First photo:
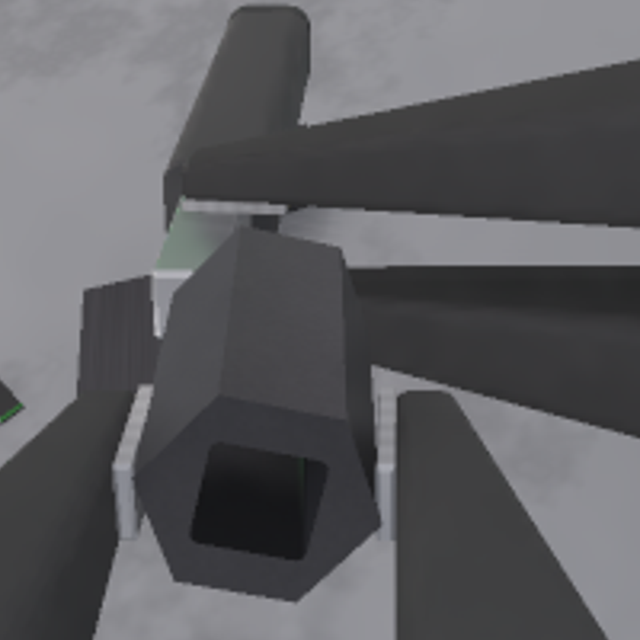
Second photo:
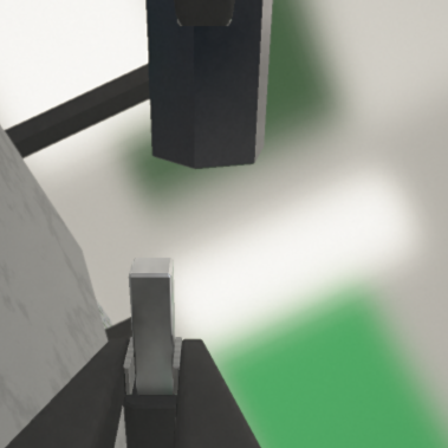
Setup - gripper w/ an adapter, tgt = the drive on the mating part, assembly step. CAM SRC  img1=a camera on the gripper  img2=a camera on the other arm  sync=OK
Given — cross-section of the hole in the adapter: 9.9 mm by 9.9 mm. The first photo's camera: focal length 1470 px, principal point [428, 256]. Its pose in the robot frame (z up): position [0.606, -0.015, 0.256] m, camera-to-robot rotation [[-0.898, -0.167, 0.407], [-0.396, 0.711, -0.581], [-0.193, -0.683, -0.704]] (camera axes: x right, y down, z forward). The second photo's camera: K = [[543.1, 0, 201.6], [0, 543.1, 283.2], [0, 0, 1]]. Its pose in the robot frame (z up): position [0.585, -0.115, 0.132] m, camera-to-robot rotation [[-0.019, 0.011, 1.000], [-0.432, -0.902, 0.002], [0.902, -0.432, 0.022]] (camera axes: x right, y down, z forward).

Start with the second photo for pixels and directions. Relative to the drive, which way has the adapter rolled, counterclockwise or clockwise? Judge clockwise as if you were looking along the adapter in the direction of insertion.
clockwise

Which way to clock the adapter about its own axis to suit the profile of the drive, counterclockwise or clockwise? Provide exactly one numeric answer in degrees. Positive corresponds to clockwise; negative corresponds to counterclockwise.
-14
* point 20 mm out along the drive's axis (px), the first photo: [167, 382]
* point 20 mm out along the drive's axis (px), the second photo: [147, 177]
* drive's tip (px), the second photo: [151, 265]
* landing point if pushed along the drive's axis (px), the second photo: [208, 291]
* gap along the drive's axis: 28.3 mm
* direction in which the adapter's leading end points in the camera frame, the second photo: [0.00, 0.87, 0.49]
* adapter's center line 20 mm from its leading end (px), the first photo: [265, 404]

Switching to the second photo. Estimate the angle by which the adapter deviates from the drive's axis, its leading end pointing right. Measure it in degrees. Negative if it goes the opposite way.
0
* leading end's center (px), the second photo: [209, 152]
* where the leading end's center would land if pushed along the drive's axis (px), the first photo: [289, 214]
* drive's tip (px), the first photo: [190, 307]

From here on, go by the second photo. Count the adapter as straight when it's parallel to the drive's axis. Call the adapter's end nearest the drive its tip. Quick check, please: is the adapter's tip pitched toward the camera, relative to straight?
No
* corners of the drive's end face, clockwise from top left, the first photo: [155, 278], [221, 278], [223, 337], [159, 336]
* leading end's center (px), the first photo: [272, 313]
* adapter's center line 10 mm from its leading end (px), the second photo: [209, 94]

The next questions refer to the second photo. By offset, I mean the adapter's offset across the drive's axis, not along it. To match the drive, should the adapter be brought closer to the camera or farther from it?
Farther

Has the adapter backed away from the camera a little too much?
No
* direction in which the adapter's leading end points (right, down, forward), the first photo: [-0.07, -0.39, 0.92]

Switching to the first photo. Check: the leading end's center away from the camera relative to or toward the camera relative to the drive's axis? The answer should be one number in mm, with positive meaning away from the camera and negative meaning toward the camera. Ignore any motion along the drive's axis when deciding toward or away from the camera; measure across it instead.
-15.5

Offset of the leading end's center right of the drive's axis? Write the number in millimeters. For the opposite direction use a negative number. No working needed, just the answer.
9.2
